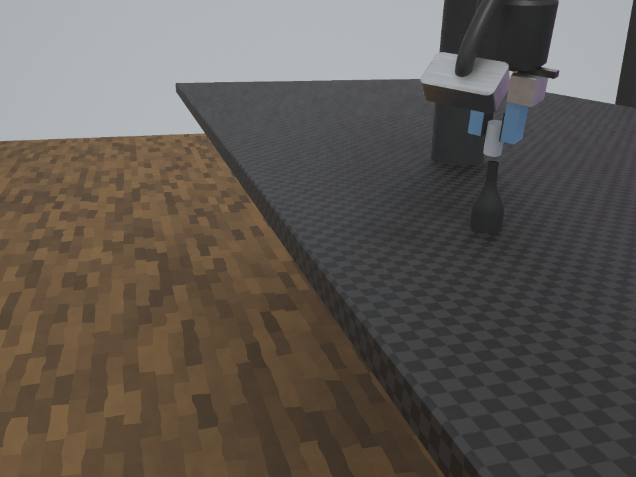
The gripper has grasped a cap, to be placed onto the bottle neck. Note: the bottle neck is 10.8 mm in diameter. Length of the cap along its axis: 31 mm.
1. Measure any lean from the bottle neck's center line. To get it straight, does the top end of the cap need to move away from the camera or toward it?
Away

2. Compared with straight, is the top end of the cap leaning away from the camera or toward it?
Toward

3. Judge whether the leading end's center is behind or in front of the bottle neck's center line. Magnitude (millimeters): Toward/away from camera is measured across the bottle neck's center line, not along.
Hard to tell from this view: somewhere between 15.0 mm in front and 5.0 mm behind. A closer look or another angle would help.

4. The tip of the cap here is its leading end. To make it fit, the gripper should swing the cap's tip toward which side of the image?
Right

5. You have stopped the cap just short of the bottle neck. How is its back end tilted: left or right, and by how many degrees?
Right, 3°
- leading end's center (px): (492, 153)
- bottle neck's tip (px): (493, 161)
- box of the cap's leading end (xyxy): [483, 150, 501, 156]
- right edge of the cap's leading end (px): (501, 154)
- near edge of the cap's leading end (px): (491, 156)
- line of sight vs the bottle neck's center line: 78°

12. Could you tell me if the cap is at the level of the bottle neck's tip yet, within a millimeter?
no
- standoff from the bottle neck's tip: 8.0 mm
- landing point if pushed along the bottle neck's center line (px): (491, 161)
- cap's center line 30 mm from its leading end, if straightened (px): (495, 122)
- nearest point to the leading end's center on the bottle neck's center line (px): (494, 153)
